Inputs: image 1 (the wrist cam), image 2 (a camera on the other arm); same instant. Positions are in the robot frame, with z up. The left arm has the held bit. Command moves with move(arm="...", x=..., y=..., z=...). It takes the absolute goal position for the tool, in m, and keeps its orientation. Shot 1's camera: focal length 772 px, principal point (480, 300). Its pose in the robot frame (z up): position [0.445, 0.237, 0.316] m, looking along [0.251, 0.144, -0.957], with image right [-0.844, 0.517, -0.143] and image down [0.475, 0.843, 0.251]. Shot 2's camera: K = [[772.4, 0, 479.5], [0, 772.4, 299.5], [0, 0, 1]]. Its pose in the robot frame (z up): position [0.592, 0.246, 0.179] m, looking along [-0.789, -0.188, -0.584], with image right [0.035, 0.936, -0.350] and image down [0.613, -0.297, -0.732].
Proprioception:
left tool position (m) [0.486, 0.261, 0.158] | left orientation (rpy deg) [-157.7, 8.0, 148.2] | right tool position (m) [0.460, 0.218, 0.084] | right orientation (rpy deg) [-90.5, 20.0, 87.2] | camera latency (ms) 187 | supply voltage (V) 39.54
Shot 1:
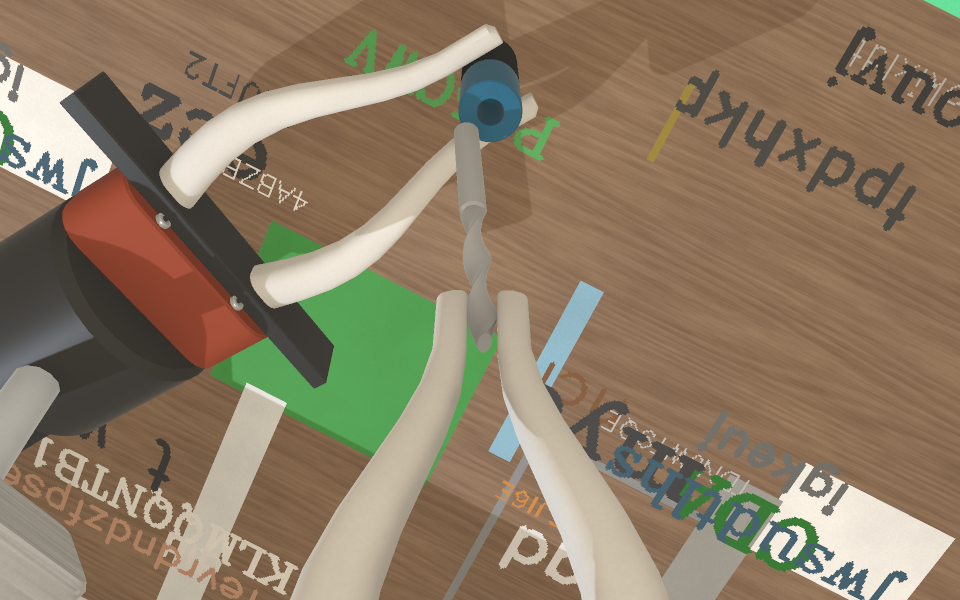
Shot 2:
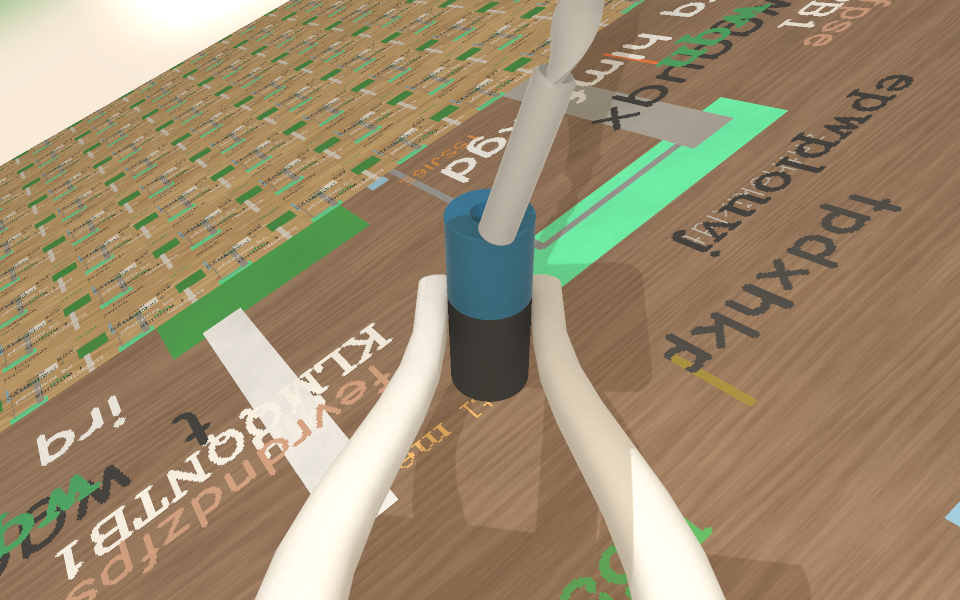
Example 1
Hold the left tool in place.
move(arm="left", x=0.486, y=0.261, z=0.158)
